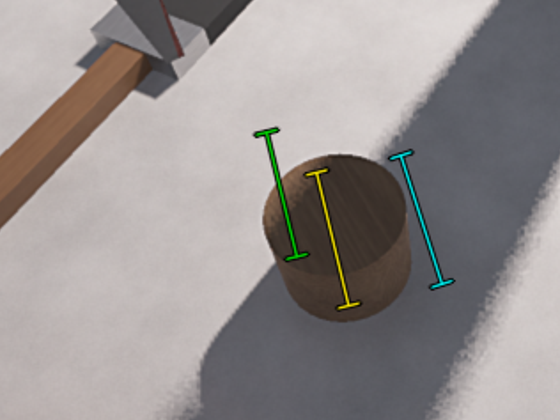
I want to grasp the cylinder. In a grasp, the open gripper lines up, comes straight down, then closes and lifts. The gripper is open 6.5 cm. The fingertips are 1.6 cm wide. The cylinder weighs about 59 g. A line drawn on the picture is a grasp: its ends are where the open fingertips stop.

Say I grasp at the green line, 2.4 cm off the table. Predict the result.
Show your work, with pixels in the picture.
Open fingertips: (266, 132) and (296, 256)
Way in: a finger hits the cylinder at (269, 243).
Answer: A finger hits the cylinder on the way in.
